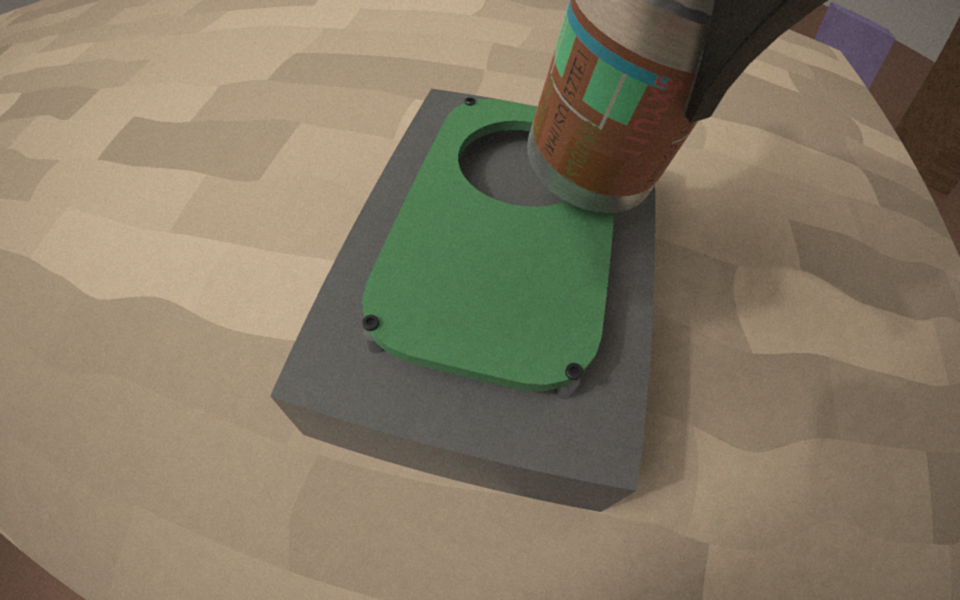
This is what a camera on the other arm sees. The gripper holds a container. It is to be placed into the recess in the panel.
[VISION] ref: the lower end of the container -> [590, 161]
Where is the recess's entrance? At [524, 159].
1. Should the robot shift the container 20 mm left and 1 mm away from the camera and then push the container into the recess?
Not yet. Tilt the container's top 6 degrees left and 9 degrees away from the camera, pivoting on its leading end. Then make that move, and push it straight in.
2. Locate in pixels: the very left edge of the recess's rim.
[460, 147]
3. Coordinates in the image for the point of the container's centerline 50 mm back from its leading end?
[650, 34]
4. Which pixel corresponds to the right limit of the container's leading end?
[645, 179]
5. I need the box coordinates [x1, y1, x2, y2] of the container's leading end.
[532, 118, 645, 210]
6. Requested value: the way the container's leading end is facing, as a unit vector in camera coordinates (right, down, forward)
[-0.11, 0.40, 0.91]
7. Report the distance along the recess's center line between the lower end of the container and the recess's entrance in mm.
6 mm
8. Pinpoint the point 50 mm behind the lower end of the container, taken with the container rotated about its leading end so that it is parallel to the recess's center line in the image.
[627, 14]
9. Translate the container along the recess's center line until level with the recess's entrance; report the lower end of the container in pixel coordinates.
[586, 175]
